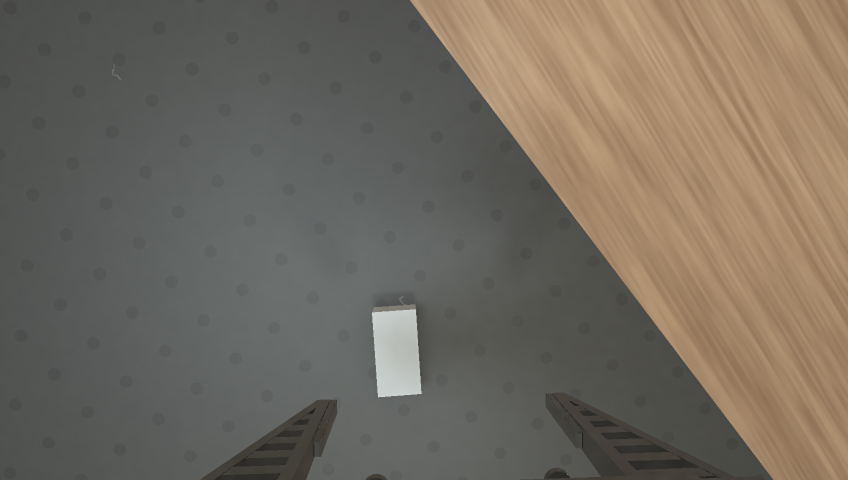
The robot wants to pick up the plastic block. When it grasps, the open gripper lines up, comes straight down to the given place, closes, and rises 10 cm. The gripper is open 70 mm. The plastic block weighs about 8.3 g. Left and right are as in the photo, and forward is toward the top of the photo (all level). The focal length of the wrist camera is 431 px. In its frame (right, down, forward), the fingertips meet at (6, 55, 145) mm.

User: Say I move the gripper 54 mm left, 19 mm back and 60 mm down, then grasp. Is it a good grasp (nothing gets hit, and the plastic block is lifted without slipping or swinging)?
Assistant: No

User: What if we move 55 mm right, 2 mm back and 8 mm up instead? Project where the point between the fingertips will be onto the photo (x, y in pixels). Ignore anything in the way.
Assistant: (612, 416)

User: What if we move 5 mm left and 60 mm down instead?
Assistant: (421, 349)

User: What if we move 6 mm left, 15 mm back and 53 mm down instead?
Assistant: (421, 385)

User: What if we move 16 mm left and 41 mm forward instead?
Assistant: (393, 283)

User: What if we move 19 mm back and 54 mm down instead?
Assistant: (433, 394)

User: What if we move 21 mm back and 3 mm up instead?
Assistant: (442, 469)

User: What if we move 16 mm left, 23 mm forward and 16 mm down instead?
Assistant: (396, 324)
